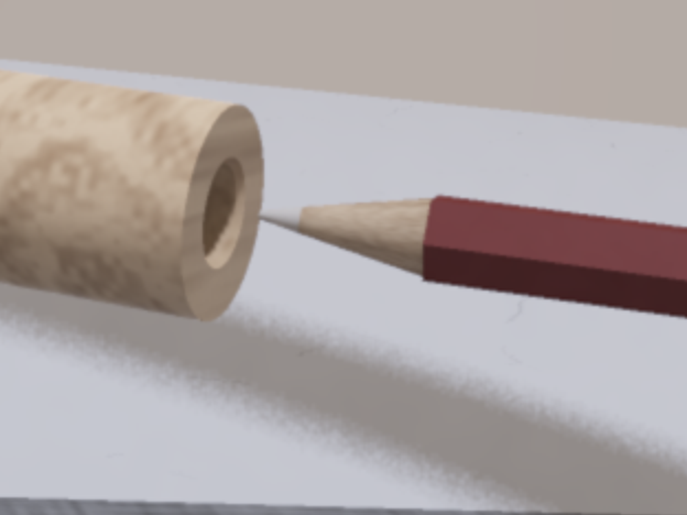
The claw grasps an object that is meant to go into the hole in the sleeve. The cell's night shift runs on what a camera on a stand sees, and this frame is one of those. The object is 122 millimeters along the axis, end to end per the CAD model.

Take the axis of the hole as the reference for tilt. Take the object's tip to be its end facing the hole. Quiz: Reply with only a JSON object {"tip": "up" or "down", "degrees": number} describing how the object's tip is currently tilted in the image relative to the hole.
{"tip": "down", "degrees": 2}
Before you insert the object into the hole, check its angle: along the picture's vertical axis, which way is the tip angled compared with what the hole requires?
Down
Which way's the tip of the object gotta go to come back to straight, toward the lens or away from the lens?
Away
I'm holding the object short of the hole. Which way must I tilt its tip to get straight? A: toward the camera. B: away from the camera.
B
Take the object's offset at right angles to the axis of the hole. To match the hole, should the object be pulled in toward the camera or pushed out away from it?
Pulled in
